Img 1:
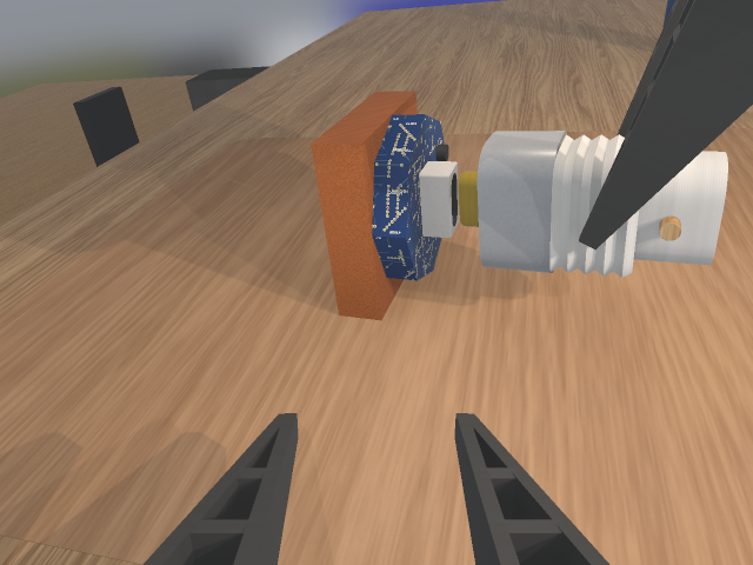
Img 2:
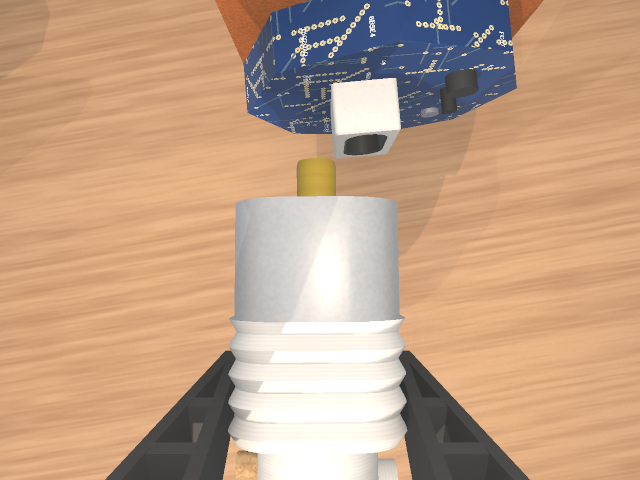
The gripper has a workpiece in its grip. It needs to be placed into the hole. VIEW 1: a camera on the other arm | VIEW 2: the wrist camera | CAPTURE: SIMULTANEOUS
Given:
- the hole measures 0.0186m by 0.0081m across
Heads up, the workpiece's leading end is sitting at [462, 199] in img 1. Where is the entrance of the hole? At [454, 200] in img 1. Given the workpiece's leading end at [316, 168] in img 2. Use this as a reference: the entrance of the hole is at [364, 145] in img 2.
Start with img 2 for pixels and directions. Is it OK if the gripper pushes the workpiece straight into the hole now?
No. Swing the workpiece's rear end 4.4° right and 2.4° to the far side, pivoting on its tip. Move the workpiece 11 mm right and 6 mm to the far side. Then guide it straight in.
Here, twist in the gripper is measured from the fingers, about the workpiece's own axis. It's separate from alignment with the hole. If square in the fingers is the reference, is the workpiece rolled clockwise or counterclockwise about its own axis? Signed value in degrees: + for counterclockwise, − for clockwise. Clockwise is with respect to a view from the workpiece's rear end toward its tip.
0.0
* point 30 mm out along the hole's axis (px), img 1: [543, 204]
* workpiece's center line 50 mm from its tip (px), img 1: [629, 206]
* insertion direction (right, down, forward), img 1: [-0.94, -0.09, 0.32]
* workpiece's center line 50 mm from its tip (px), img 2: [317, 410]
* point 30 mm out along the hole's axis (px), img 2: [376, 280]
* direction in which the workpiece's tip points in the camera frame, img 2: [-0.01, -1.00, 0.08]
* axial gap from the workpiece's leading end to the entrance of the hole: 5 mm
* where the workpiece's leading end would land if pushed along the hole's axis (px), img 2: [314, 144]
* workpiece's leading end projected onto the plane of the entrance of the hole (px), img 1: [447, 198]
